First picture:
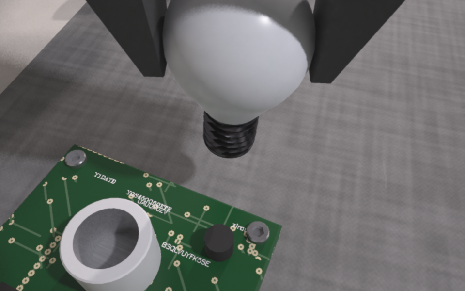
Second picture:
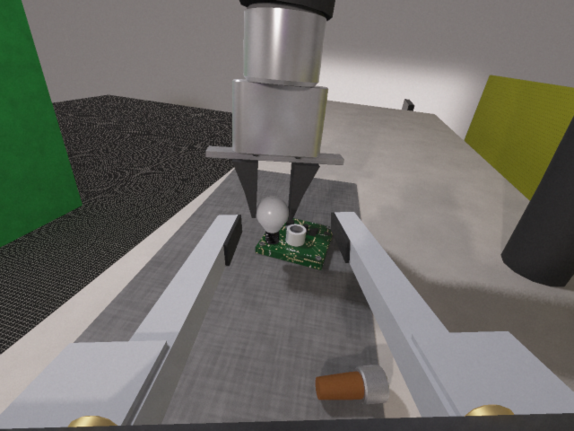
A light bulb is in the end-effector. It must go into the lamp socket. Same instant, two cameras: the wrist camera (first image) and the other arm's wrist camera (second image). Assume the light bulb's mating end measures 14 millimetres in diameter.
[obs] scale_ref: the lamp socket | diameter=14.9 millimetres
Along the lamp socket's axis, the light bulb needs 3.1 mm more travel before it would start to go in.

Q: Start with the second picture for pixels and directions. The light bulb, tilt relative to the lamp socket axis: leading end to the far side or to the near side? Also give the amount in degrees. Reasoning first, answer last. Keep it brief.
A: Leading end at (272,241)
30 mm back along its center line: (272,214)
If it were straight, that would be at (274,214)
The difference has a component of 0.1 px to the near side
At about 0.54 px/mm, that's 0.1 / 0.54 = 0.2 mm
Its top leans asin(0.2 / 30) = 0° that way
Final answer: 0°

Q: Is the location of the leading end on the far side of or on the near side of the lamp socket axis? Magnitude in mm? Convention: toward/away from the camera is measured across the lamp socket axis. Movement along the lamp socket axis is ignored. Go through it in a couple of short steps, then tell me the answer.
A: The second picture: leading end at (272,241), lamp socket at (296,229)
The first picture: leading end at (228,138), lamp socket at (106,237)
Let g be the gap along the axis, d the offset away from the second picture's camera, and s the offset to the right in the second picture
s ≈ -23.5 mm
In the second picture it looks -14.3 mm out along the axis: 0.85 g + 0.53 d + 0.02 s = -14.3
In the first picture it looks 4.7 mm out along the axis: 0.48 g - 0.59 d + 0.64 s = 4.7
Solving: g = 3.0 mm, d = -31.0 mm
Final answer: near side, 31.0 mm

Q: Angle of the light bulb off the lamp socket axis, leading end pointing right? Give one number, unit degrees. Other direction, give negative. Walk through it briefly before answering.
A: Leading end at (272,241)
30 mm back along its center line: (272,214)
If it were straight, that would be at (274,214)
The difference has a component of 1.7 px left
At about 1.09 px/mm, that's 1.7 / 1.09 = 1.6 mm
Its top leans asin(1.6 / 30) = 3° that way, so its leading end points right
Final answer: 3

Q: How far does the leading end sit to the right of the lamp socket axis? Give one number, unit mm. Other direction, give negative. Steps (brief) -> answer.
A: Leading end at (272,241), lamp socket at (296,229)
Gap along the axis ≈ 3.1 mm
Pushed straight in, it lands at (272,243)
Its miss has a component of 23.0 px left
Scale that way ≈ 0.98 px/mm
Offset = 23.0 / 0.98 = 23.5 mm
Final answer: -23.5
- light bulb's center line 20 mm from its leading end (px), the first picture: (234,83)
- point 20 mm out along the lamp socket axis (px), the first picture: (78,192)
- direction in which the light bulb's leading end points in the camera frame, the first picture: [-0.08, 0.60, 0.79]
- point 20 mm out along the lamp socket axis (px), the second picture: (298,212)
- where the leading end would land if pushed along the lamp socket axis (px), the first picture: (228,145)
